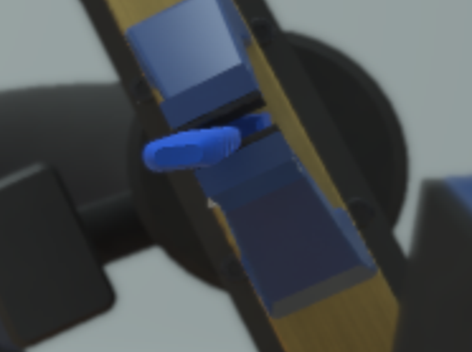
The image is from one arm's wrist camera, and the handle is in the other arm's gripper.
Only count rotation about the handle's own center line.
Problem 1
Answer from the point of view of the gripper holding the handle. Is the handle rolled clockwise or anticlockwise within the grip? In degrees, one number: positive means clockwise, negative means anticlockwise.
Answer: -19
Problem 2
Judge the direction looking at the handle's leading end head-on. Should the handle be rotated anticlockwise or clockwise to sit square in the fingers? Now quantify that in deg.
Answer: anticlockwise, 19°
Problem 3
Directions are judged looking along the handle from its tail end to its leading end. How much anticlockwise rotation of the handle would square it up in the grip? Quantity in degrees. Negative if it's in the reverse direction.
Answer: -19
